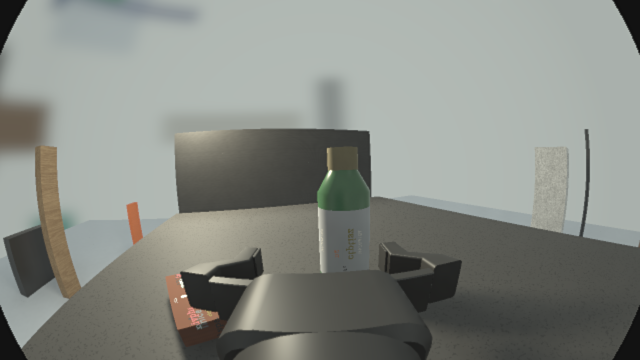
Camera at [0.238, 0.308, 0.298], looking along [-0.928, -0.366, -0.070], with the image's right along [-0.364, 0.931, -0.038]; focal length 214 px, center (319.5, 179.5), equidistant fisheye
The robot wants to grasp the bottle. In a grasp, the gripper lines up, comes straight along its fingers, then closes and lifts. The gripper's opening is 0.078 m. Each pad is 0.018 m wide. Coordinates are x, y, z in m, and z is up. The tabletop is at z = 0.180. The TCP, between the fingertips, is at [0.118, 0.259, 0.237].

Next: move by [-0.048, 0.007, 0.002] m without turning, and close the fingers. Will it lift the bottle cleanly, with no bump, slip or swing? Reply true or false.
false
